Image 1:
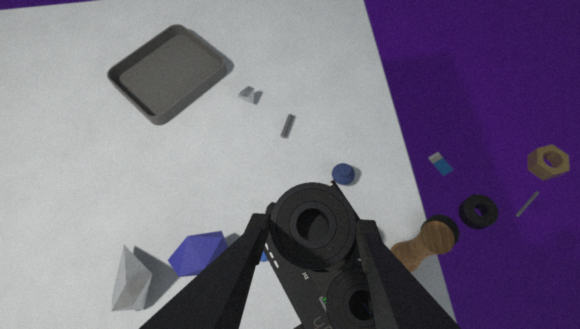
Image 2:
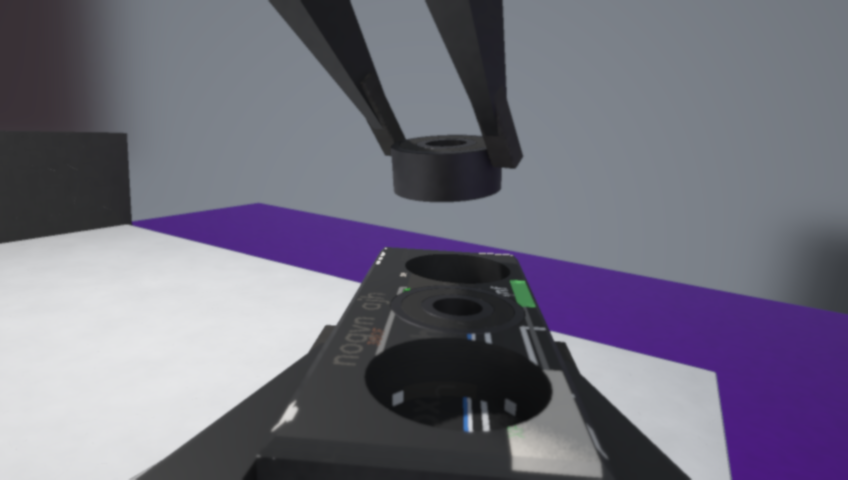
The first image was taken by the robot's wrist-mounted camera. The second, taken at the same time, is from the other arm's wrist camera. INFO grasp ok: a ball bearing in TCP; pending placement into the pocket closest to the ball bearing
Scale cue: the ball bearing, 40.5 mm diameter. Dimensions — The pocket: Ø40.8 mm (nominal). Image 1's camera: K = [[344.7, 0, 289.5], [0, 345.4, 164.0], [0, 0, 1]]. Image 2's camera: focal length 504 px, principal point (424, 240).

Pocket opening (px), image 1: (321, 236)

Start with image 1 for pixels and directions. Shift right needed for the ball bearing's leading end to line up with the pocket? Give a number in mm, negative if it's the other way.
+6

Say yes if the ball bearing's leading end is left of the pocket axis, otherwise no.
Yes

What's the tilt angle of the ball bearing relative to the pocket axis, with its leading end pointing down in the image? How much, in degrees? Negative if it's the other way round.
-9

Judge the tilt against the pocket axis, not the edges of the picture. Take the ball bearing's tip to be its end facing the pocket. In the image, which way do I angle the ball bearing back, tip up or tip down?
Tip down
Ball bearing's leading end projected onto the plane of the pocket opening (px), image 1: (311, 239)
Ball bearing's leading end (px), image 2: (447, 187)
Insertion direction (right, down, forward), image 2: [-0.05, 0.97, 0.23]

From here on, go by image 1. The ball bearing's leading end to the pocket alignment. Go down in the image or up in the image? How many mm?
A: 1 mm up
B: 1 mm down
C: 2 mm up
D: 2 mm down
C

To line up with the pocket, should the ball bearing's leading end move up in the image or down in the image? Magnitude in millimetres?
Up, 2 mm
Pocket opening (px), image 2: (457, 267)
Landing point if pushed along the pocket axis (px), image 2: (442, 265)
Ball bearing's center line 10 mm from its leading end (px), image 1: (312, 225)
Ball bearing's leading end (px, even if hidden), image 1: (312, 227)
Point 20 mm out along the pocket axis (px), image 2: (460, 216)
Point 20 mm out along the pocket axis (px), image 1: (322, 228)

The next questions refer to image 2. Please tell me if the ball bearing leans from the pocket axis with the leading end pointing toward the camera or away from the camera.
Away

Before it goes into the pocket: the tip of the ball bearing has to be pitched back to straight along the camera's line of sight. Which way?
Toward the lens

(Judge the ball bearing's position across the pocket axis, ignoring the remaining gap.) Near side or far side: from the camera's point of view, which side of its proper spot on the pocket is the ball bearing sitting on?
Far side
